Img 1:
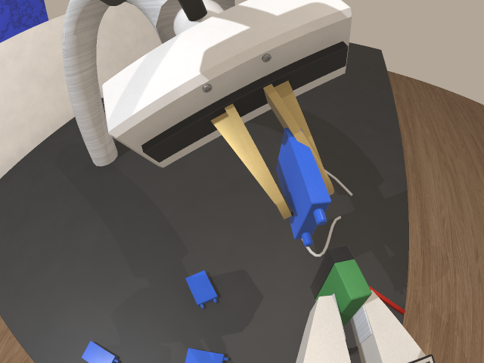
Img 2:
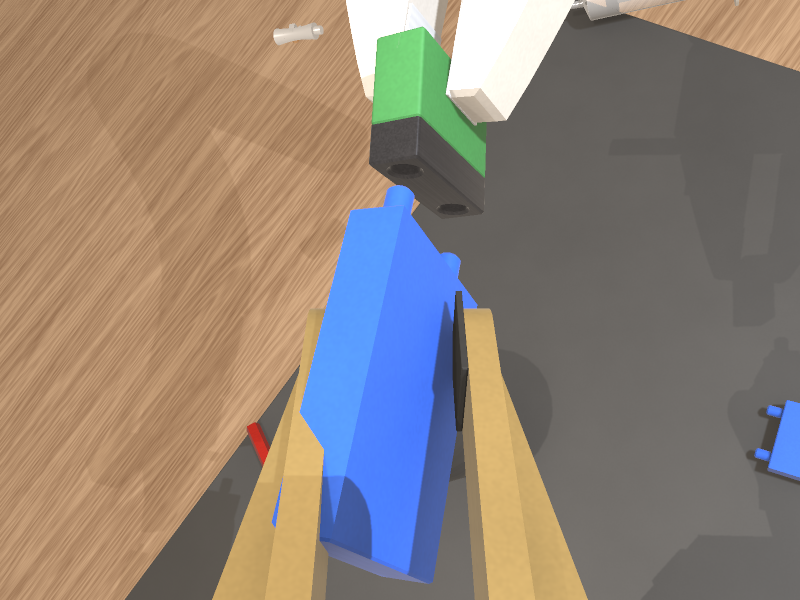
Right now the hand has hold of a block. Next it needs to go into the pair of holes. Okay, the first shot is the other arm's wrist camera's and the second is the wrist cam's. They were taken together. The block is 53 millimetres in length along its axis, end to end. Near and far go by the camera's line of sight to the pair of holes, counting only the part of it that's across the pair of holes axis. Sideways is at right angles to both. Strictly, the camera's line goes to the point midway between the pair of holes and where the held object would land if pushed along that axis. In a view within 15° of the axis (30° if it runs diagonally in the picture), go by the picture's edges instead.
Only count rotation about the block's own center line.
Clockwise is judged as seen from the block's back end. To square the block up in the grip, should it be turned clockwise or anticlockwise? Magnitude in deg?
Clockwise, 25°
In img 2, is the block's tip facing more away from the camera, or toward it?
Away
